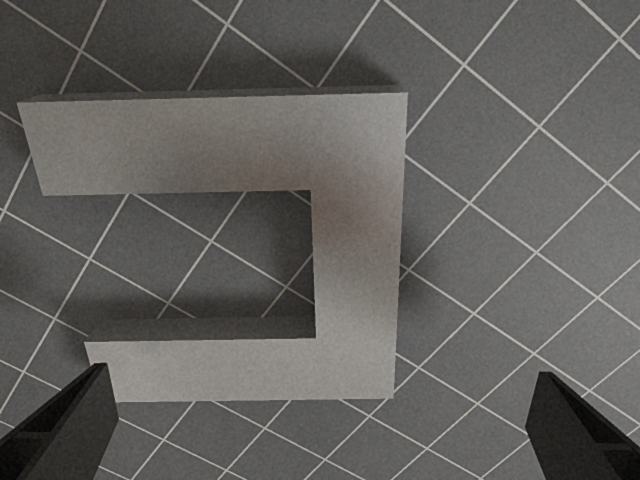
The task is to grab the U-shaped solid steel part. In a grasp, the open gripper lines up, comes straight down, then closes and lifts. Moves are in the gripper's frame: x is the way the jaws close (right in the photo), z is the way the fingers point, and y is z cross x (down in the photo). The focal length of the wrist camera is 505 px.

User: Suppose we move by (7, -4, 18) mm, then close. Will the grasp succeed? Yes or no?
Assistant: No
